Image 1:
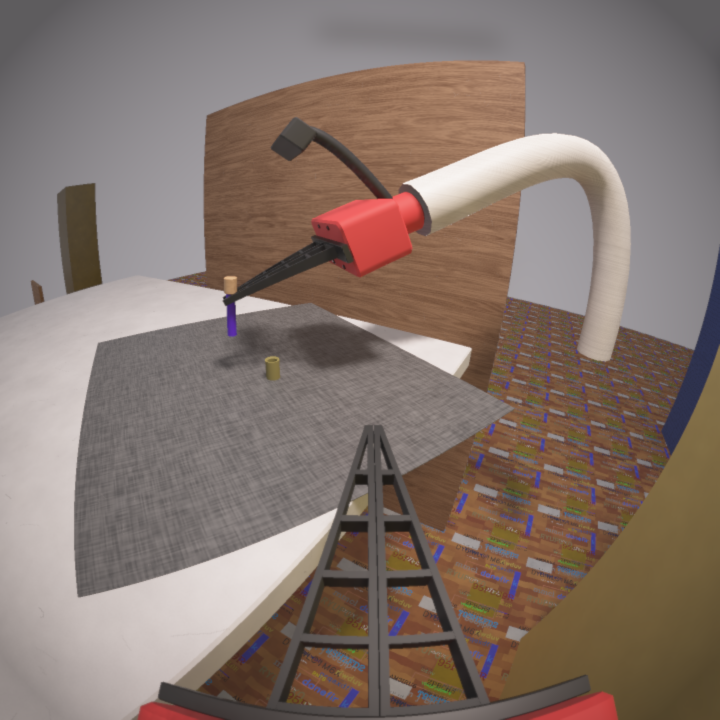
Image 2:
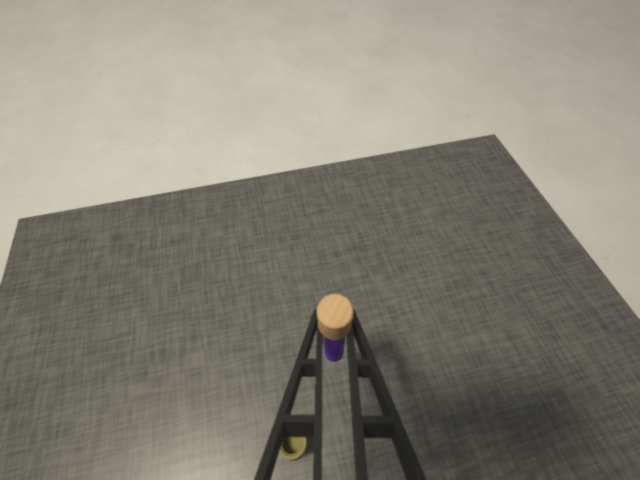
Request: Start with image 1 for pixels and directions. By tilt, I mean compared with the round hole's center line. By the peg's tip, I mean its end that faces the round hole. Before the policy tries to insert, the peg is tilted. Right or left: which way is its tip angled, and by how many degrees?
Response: Left, 2 degrees
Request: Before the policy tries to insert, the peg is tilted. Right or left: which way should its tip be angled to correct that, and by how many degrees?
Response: Right, 2 degrees
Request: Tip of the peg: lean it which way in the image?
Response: Right
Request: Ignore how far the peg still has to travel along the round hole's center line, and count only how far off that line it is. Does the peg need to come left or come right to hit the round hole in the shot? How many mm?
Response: Right, 39.3 mm
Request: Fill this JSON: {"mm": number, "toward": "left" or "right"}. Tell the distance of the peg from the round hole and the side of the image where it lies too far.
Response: {"mm": 39.3, "toward": "left"}
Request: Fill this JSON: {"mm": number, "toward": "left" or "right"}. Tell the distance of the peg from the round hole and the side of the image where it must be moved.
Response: {"mm": 39.3, "toward": "right"}
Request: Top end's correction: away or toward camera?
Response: away
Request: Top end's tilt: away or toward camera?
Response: toward
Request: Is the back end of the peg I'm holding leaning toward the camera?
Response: Yes.
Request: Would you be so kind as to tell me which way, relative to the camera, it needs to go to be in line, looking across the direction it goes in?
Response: Toward the camera
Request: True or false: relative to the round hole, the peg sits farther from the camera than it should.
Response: True
